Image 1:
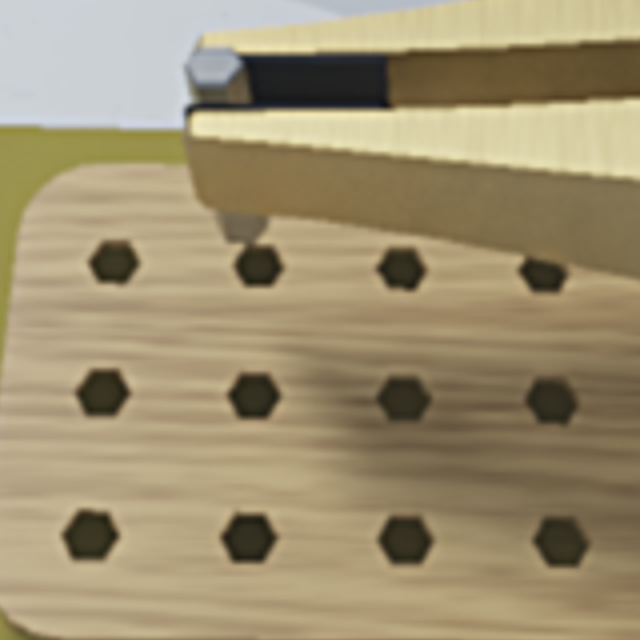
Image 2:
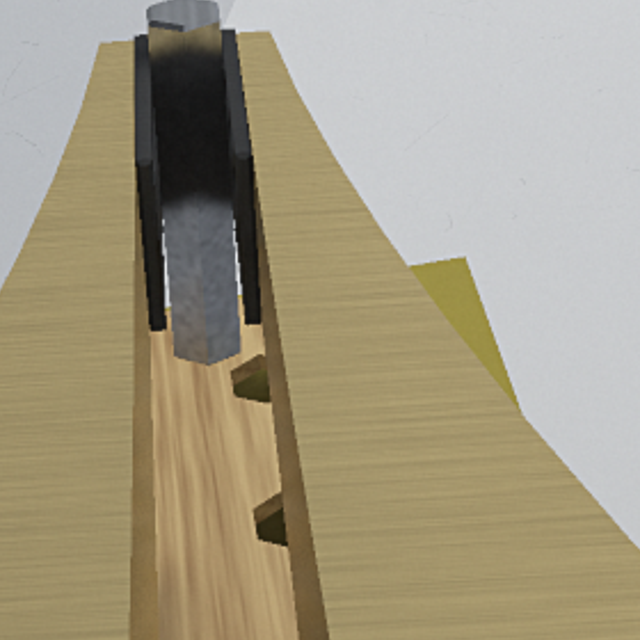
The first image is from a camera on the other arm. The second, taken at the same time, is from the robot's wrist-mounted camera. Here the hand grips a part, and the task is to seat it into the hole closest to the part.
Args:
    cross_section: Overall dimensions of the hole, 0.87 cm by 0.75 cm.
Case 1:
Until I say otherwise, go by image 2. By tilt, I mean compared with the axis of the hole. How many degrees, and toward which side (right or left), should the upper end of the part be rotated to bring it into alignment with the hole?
5° to the left
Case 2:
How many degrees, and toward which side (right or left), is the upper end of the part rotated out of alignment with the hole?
5° to the right
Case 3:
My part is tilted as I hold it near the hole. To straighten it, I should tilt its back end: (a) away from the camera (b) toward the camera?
b
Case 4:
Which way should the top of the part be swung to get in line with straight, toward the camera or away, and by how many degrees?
Toward the camera, 6°
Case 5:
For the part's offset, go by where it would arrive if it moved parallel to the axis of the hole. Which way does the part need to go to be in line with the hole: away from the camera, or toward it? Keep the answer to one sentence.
It needs to go toward the camera.
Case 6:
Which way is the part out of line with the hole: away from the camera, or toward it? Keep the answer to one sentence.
It is out of line away from the camera.
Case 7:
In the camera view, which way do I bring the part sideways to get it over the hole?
To the right
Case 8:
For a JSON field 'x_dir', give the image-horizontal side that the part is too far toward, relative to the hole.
left
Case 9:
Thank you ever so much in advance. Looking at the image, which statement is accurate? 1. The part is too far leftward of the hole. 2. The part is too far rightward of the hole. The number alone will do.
1
